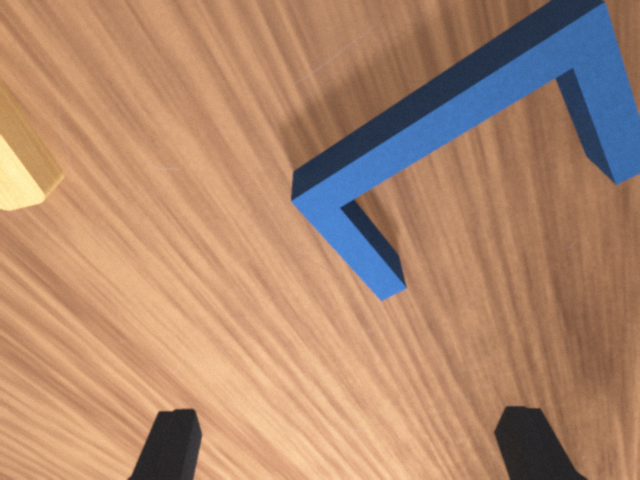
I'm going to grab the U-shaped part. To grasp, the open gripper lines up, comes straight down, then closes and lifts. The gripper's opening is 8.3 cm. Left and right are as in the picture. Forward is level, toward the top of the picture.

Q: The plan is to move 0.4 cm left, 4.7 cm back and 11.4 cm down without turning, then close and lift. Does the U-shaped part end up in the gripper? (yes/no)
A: no

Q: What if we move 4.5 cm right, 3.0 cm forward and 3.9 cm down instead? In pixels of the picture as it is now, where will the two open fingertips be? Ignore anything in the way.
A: [355, 246] and [624, 245]

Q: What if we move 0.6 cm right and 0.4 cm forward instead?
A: [217, 413] and [522, 410]

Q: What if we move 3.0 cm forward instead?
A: [179, 353] and [528, 350]

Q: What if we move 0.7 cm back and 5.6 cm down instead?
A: [231, 296] and [446, 295]
